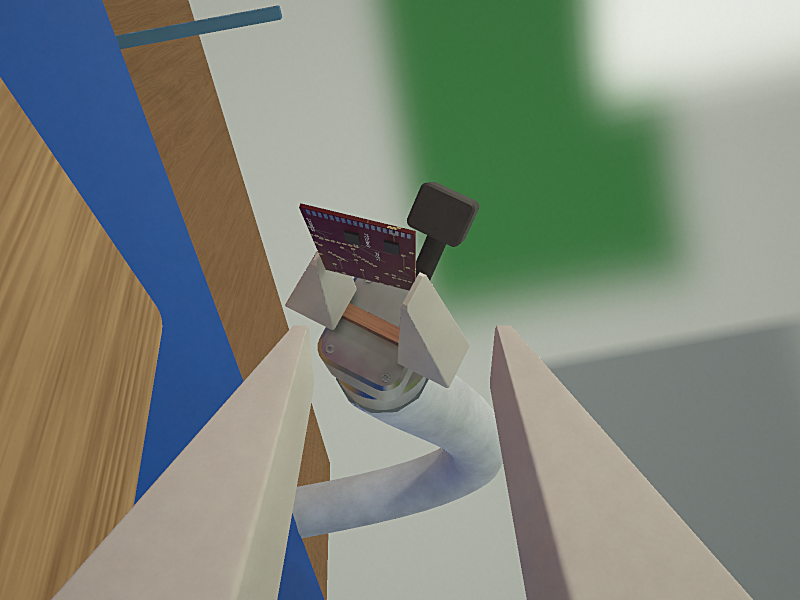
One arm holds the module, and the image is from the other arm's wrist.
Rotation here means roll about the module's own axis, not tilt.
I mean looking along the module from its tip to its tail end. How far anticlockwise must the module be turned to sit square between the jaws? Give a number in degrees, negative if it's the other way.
-12
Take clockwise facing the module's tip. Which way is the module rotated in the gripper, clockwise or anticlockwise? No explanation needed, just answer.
anticlockwise
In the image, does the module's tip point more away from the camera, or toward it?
toward
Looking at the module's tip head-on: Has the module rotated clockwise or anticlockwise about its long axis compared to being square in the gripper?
anticlockwise
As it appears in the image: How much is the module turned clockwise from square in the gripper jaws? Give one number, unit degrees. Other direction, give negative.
-12
